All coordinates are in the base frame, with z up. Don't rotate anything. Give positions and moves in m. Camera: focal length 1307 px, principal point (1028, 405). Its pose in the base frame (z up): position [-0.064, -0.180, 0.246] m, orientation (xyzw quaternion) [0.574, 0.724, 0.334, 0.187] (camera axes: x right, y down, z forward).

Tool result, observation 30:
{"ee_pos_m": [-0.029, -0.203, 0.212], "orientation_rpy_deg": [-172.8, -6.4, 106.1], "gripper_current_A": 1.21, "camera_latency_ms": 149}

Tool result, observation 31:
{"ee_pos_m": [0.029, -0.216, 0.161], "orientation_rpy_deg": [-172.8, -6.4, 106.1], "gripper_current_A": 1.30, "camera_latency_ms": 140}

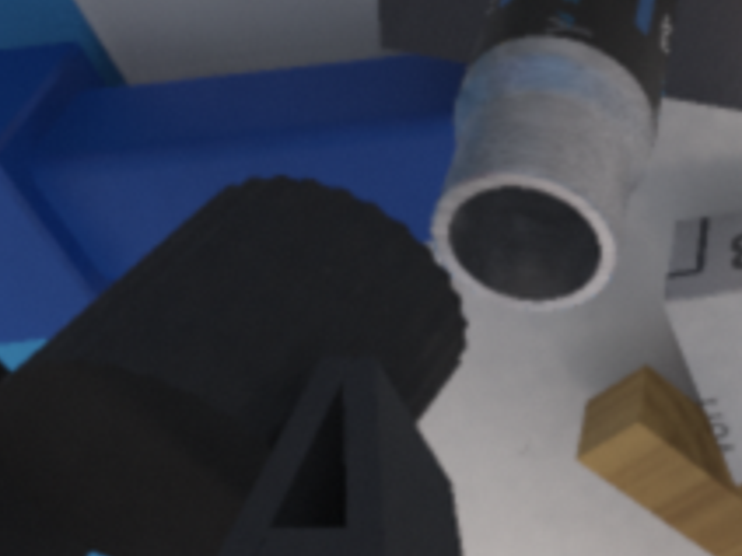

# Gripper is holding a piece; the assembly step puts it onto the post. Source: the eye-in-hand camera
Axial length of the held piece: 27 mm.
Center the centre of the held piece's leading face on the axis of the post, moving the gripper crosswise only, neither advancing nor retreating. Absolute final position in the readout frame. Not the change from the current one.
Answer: [0.032, -0.201, 0.161]
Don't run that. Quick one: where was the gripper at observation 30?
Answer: [-0.029, -0.203, 0.212]
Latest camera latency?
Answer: 140 ms
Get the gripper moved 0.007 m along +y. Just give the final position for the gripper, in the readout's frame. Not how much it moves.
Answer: [0.029, -0.209, 0.161]
